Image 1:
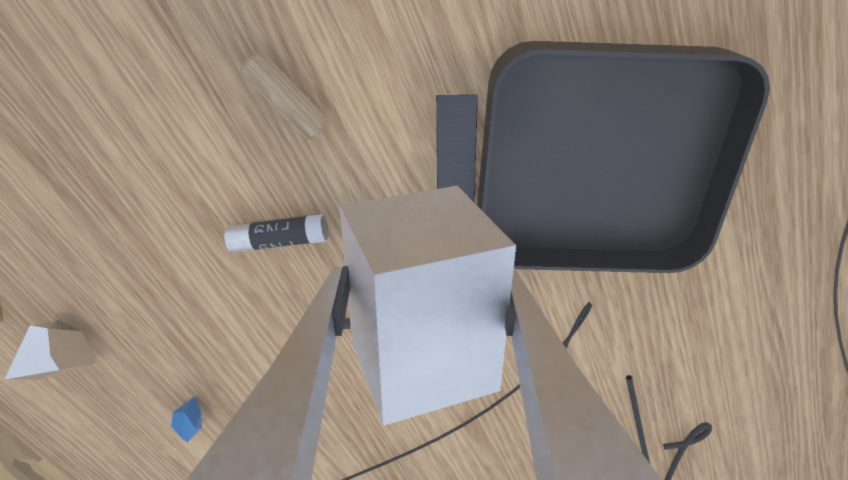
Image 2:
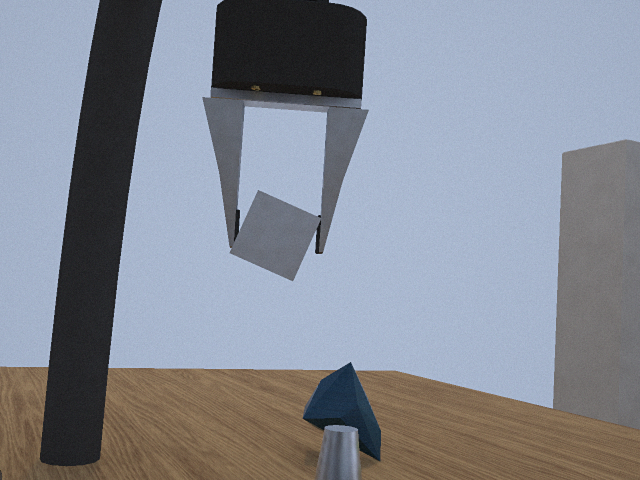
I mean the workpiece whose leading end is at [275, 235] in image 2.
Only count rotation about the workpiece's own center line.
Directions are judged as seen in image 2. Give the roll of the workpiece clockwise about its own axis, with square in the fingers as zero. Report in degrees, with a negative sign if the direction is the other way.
20
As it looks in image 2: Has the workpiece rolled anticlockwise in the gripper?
No
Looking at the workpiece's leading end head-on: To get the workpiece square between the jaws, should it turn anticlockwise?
Yes
